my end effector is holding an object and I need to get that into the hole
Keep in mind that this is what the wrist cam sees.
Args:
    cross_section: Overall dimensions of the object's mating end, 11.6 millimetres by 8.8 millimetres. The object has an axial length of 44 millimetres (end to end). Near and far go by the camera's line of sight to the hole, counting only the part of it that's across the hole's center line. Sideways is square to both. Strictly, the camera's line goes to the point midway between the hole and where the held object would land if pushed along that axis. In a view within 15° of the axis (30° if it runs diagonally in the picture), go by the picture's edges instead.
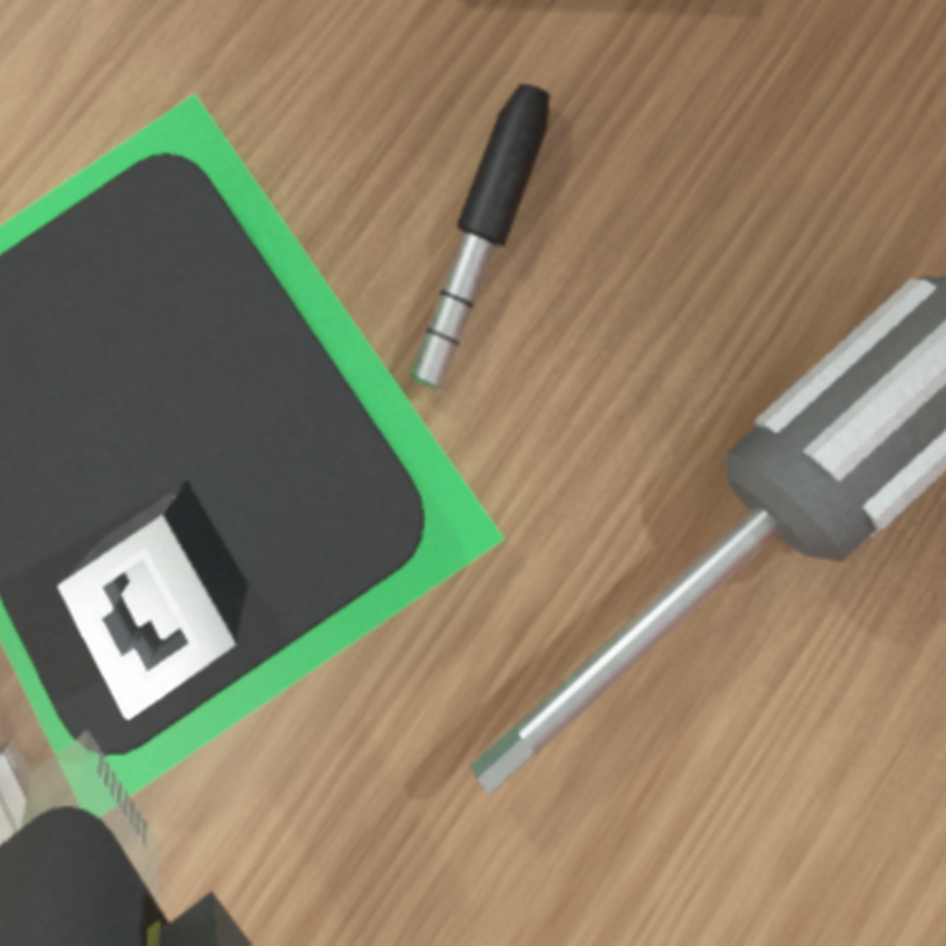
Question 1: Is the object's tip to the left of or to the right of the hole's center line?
right
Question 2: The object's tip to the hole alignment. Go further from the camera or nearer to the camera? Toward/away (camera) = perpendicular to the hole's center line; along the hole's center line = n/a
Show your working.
Tip at (95, 805), hole at (145, 614)
Gap along the axis ≈ 45.2 mm
Pushed straight in, it lands at (162, 648)
Its miss has a component of 18.0 px further from the camera
Scale that way ≈ 7.65 px/mm
Offset = 18.0 / 7.65 = 2.4 mm
Answer: nearer
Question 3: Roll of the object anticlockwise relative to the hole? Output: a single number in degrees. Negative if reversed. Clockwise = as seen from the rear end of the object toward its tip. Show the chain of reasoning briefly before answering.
Across its tip, its midline runs from (57, 834) to (132, 776)
Matched to the hole, that would run from (56, 833) to (133, 778)
So it's rolled about 2° anticlockwise
Answer: 2
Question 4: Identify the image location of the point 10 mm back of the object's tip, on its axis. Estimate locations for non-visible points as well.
(87, 884)
